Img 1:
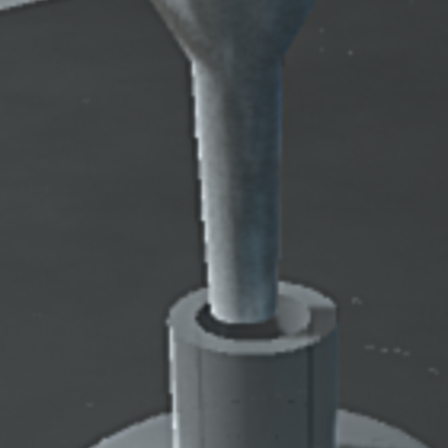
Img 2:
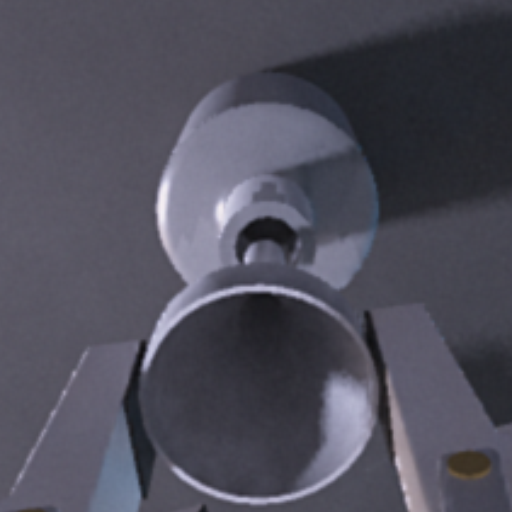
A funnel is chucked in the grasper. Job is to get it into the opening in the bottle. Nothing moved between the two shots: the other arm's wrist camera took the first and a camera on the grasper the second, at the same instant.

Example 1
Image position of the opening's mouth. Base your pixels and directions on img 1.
(253, 315)
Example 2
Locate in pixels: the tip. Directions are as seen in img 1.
(244, 309)
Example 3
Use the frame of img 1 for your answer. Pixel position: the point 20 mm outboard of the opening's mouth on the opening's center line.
(250, 161)
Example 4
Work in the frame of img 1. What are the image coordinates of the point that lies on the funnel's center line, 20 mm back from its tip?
(239, 153)
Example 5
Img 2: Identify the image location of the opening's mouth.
(267, 248)
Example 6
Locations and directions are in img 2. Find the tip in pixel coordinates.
(265, 258)
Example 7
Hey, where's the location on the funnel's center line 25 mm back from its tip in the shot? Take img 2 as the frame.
(263, 302)
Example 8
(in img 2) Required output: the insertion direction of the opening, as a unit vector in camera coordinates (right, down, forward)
[-0.02, -0.26, 0.96]
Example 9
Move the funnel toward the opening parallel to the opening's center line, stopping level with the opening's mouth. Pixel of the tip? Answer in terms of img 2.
(265, 256)
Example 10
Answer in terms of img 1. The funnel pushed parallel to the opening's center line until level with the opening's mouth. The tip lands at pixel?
(244, 321)
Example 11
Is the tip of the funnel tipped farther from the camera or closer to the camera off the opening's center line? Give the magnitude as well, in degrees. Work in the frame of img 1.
0°
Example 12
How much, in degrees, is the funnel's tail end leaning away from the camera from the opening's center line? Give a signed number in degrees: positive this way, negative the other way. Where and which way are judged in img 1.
0
